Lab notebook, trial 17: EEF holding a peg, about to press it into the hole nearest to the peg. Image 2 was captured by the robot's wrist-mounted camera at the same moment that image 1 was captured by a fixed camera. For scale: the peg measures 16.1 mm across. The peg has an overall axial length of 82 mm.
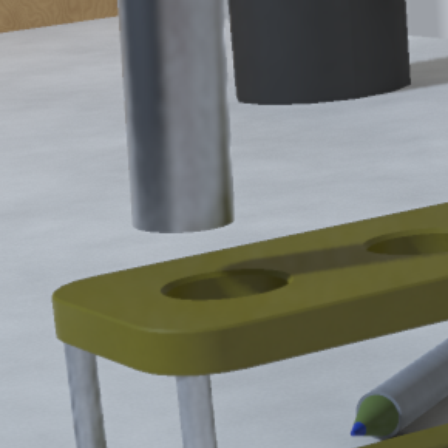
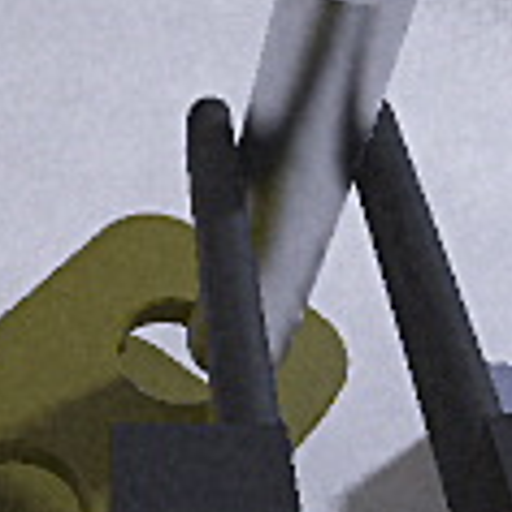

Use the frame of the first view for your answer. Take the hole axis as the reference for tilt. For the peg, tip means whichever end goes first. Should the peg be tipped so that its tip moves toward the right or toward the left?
Its tip should move toward the right.

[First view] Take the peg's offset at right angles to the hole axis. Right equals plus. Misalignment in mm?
-5.7 mm

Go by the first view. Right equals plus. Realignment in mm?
5.7 mm

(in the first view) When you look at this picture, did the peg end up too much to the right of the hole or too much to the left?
left

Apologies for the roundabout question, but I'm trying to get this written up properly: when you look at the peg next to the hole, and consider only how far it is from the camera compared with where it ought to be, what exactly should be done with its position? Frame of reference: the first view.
Move it closer to the camera

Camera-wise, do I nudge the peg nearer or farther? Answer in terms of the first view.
nearer

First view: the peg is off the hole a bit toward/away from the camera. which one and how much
away, 6.2 mm
